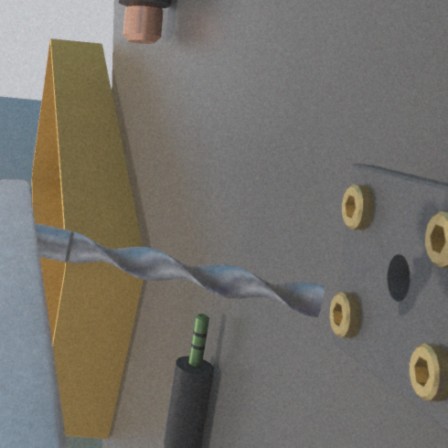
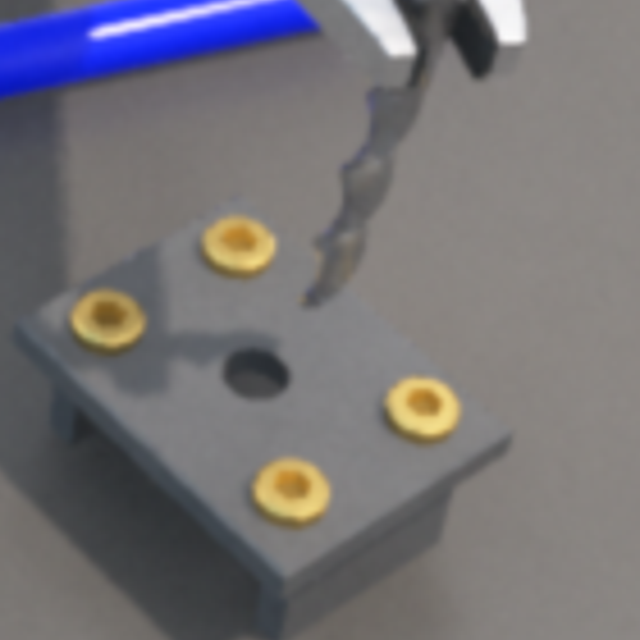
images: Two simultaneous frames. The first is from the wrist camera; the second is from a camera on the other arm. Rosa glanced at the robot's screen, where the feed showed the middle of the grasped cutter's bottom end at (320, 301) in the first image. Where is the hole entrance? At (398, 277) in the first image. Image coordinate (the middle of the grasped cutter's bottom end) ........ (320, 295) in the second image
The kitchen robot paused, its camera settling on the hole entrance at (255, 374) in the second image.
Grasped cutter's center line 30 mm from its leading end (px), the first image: (82, 249)
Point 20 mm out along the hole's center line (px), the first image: (236, 263)
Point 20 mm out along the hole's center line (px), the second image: (285, 205)
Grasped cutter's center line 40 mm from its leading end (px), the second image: (428, 9)
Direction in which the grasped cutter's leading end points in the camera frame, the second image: [-0.13, 0.54, 0.83]
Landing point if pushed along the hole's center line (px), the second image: (306, 365)
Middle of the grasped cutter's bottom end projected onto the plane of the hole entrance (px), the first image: (387, 307)
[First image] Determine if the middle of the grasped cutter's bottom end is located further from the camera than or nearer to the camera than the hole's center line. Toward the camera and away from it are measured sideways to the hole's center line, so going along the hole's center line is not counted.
Further
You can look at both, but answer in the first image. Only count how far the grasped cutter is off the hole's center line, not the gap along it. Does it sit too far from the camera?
Yes.
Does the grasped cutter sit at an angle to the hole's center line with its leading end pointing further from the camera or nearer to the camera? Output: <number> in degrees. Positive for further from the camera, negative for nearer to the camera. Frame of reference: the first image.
-10
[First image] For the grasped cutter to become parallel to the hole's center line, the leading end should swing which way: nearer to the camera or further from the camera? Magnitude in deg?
Further, 10°
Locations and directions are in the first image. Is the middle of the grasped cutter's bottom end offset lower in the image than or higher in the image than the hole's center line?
Lower
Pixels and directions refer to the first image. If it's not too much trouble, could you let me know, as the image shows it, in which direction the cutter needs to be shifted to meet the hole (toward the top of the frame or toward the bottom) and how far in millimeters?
Toward the top of the frame, 3.7 mm
